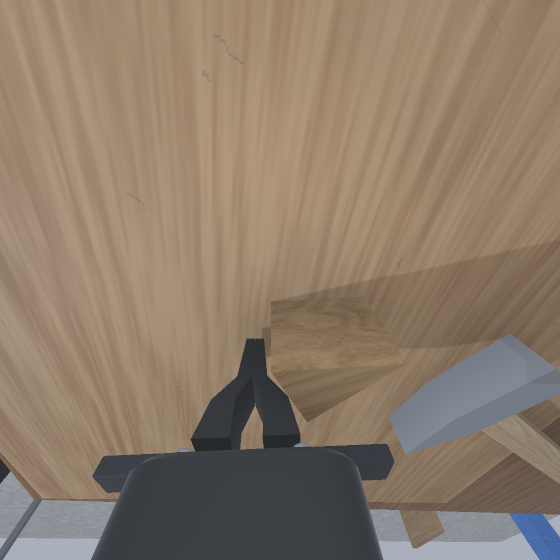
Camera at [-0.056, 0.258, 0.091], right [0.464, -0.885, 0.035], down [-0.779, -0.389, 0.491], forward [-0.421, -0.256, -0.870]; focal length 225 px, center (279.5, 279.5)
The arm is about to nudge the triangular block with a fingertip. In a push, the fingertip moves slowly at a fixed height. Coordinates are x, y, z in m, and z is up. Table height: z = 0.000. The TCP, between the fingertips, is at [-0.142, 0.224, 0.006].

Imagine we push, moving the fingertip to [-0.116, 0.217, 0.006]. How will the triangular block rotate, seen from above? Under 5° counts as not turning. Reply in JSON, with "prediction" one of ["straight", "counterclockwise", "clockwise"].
{"prediction": "clockwise"}

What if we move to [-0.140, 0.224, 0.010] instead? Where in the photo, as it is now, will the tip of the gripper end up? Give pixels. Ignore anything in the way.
[256, 357]

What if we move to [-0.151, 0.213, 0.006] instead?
[267, 369]
